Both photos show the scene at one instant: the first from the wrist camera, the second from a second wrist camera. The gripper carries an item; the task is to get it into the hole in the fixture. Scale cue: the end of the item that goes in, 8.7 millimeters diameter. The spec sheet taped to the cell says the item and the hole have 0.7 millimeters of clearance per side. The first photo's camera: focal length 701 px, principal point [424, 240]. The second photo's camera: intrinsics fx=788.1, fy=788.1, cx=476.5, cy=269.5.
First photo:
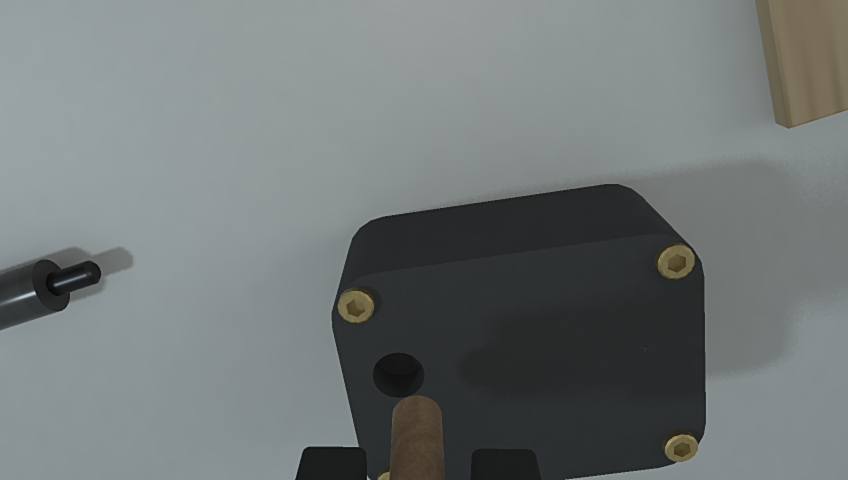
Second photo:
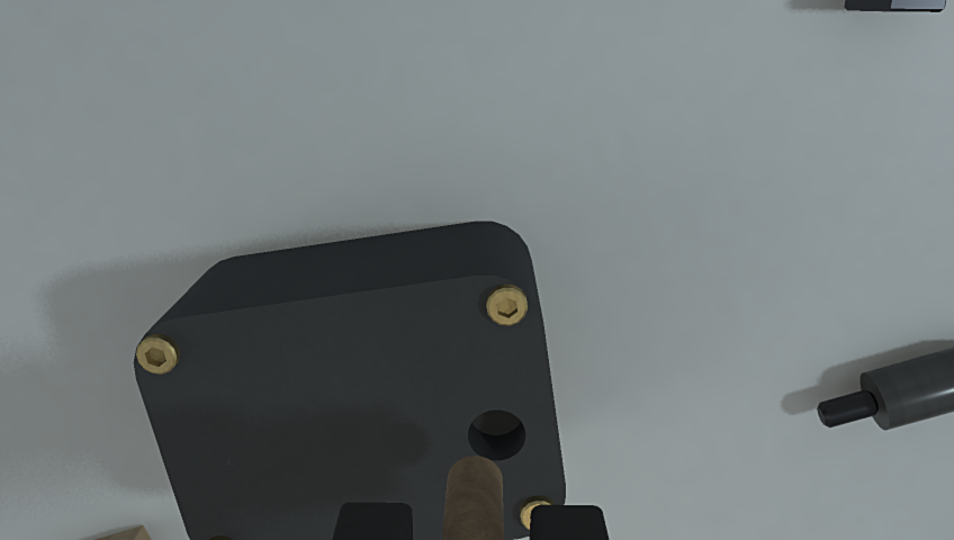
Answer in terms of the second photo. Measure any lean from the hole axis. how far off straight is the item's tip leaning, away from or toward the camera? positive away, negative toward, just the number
+2°
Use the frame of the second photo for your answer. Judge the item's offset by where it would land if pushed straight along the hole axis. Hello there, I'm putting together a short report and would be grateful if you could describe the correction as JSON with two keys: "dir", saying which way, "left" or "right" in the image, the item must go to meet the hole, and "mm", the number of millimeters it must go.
{"dir": "right", "mm": 3.7}
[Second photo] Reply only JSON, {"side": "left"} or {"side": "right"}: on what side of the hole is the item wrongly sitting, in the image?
{"side": "left"}
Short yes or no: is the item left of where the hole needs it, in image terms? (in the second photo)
Yes
